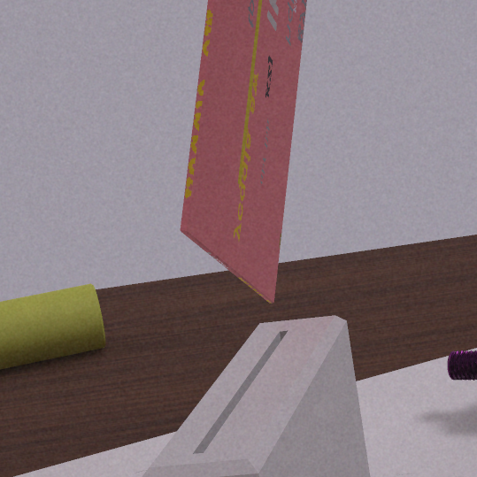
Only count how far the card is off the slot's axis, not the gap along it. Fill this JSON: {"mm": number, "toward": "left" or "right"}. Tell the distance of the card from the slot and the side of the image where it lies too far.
{"mm": 1, "toward": "right"}
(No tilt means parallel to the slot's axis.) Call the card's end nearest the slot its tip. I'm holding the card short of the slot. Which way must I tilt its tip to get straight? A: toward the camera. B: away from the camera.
B
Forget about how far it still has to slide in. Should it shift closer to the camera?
Yes
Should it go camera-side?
Yes.
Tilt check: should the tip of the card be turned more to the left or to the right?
right
